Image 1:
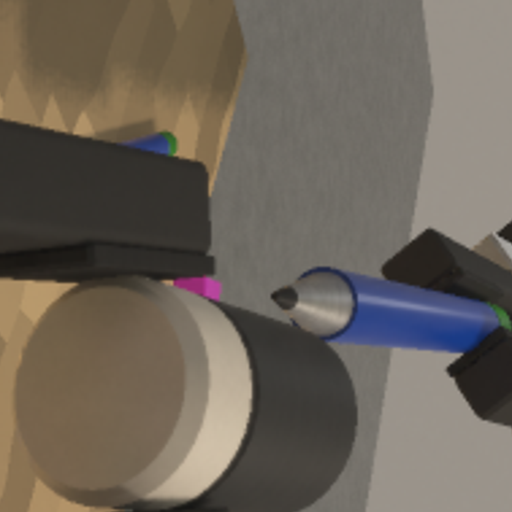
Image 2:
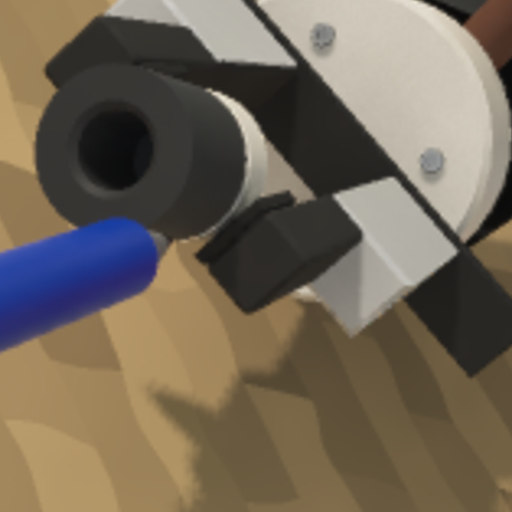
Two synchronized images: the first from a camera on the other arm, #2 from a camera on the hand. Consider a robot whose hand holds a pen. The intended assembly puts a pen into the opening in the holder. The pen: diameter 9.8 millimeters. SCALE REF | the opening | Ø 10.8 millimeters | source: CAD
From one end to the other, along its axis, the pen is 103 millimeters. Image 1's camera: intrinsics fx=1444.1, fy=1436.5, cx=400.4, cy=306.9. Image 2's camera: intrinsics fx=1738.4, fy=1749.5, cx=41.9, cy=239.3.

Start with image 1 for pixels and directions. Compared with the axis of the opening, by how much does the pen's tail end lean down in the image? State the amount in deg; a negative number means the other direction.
-4.8
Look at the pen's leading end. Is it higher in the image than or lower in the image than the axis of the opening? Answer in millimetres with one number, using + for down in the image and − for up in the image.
-14.2
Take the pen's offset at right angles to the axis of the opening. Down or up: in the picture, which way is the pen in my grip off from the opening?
up
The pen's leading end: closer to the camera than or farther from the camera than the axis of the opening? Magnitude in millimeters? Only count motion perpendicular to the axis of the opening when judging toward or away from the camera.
Farther, 5.1 mm
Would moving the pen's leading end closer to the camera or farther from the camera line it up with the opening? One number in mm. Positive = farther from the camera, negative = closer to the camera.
-5.1
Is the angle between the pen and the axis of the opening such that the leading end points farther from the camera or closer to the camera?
Closer
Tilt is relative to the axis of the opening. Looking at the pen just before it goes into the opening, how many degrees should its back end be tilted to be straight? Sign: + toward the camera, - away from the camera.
+8.0°
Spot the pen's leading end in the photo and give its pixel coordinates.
[274, 296]
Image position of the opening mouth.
[268, 420]
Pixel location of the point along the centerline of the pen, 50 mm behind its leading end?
[401, 316]
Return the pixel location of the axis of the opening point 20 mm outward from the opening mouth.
[345, 435]
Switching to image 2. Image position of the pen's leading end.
[169, 240]
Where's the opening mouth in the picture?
[111, 149]
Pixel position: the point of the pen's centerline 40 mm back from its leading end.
[35, 288]
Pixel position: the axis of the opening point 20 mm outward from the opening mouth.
[48, 136]
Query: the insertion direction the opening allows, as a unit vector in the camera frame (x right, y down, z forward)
[0.42, 0.03, 0.91]
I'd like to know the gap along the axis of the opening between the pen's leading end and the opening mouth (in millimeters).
2.1 mm
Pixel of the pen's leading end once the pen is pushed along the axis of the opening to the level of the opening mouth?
[175, 241]
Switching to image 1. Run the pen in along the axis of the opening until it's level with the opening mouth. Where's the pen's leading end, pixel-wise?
[265, 293]
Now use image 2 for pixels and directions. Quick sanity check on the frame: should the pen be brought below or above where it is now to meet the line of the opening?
Above
